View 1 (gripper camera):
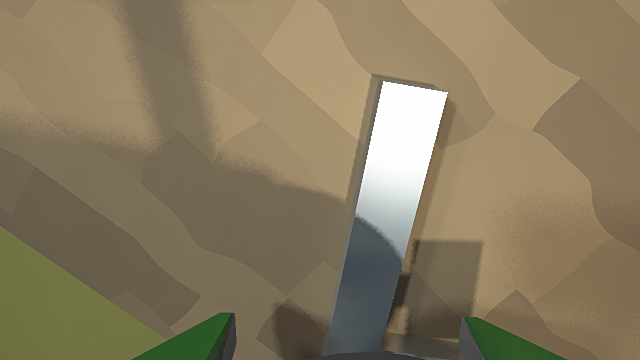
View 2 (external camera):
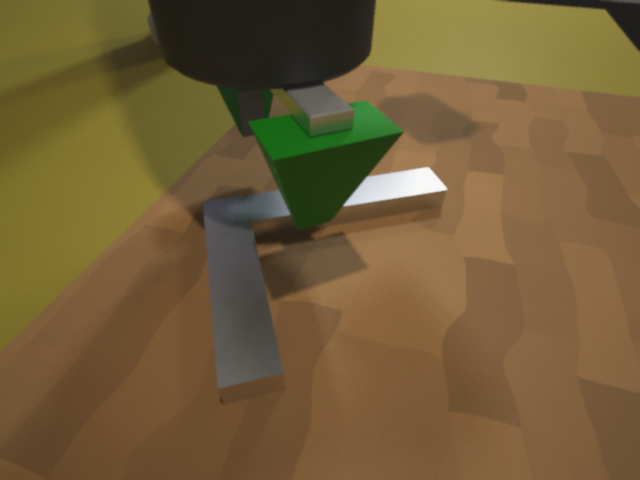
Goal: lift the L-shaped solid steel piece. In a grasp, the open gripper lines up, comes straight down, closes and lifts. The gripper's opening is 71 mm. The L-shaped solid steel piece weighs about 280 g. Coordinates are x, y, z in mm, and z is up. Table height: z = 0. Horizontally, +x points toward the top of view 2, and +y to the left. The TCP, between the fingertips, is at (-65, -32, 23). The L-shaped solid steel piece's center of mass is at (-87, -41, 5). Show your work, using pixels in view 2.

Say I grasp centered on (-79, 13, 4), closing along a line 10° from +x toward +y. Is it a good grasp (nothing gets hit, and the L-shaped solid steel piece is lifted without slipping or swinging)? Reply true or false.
Open fingertips: (182, 178) and (168, 284)
Their height above the table: 4 mm
Way in: clear.
Between the pads: nothing. They close 6 mm to the side of it.
Answer: false
